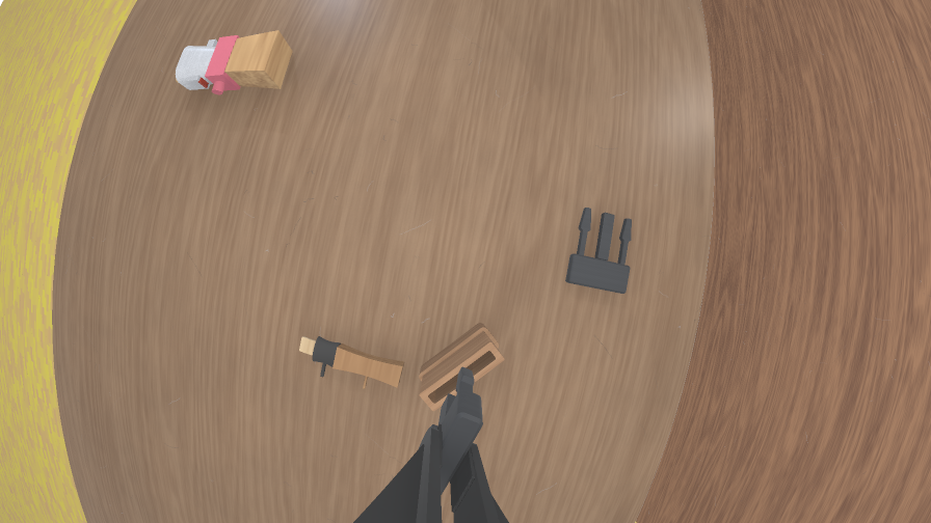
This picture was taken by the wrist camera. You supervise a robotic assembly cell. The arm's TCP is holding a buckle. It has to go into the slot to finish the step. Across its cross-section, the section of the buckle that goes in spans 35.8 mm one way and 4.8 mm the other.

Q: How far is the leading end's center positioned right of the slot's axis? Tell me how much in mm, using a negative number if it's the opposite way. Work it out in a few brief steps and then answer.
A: Leading end at [450, 402], slot at [461, 377]
Gap along the axis ≈ 24.0 mm
Pushed straight in, it lands at [449, 383]
Its miss has a component of 13.1 px left
Scale that way ≈ 2.17 px/mm
Offset = 13.1 / 2.17 = 6.0 mm
So: -6.0
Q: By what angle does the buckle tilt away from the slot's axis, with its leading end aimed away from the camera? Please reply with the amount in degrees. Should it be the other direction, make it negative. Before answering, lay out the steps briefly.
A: Leading end at [450, 402]
30 mm back along its center line: [445, 440]
If it were straight, that would be at [452, 434]
The difference has a component of 6.3 px away from the camera
At about 2.68 px/mm, that's 6.3 / 2.68 = 2.4 mm
Its back end leans asin(2.4 / 30) = 5° that way, so its leading end points toward the camera
So: -5
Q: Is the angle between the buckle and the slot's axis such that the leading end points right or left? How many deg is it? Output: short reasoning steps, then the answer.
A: Leading end at [450, 402]
30 mm back along its center line: [445, 440]
If it were straight, that would be at [452, 434]
The difference has a component of 7.4 px left
At about 3.1 px/mm, that's 7.4 / 3.1 = 2.4 mm
Its back end leans asin(2.4 / 30) = 5° that way, so its leading end points right
So: right, 5 degrees
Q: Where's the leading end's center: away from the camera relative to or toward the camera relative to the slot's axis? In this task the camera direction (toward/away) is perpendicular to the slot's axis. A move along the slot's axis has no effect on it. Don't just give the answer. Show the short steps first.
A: Leading end at [450, 402], slot at [461, 377]
Gap along the axis ≈ 24.0 mm
Pushed straight in, it lands at [449, 383]
Its miss has a component of 4.7 px away from the camera
Scale that way ≈ 2.03 px/mm
Offset = 4.7 / 2.03 = 2.3 mm
So: away
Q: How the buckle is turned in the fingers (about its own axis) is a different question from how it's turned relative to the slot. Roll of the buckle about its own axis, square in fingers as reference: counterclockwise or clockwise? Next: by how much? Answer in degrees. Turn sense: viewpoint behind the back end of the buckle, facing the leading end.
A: 0 degrees
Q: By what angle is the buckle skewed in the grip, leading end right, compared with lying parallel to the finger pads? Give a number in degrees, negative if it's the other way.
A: 2
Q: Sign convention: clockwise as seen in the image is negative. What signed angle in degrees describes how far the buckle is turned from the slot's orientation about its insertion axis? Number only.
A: 28
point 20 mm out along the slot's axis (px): [464, 391]
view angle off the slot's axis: 17 degrees
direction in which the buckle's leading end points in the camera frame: [0.01, -0.07, 1.00]
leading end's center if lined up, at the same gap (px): [464, 395]
